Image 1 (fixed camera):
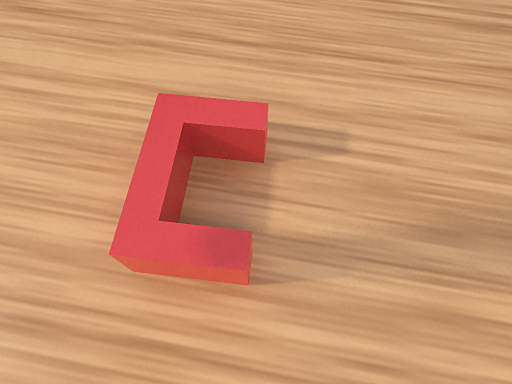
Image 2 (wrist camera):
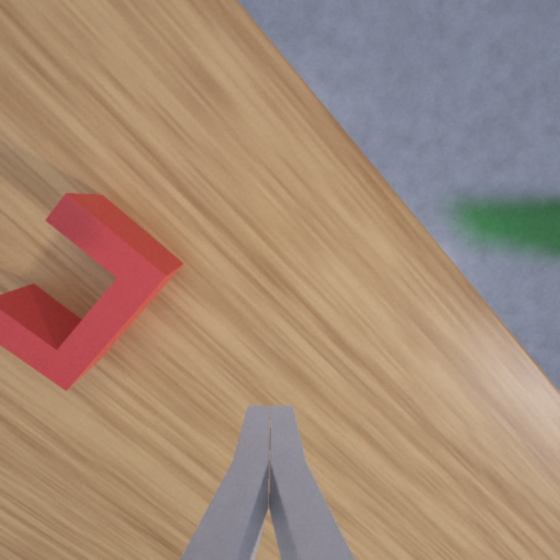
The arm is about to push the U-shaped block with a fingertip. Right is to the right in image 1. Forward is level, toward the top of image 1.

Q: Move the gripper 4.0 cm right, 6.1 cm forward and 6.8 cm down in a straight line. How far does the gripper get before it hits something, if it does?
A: All the way
